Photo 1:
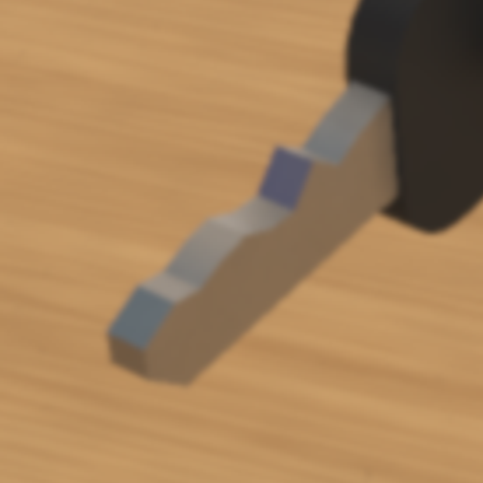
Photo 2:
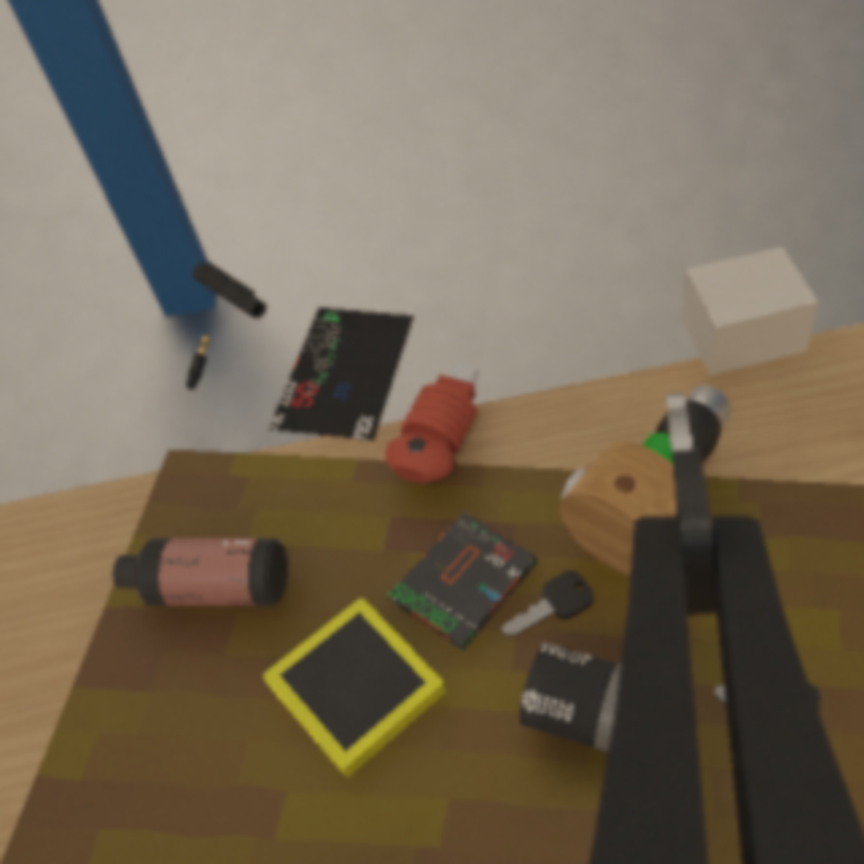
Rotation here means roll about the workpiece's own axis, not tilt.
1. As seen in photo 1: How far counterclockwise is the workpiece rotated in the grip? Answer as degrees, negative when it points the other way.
-5
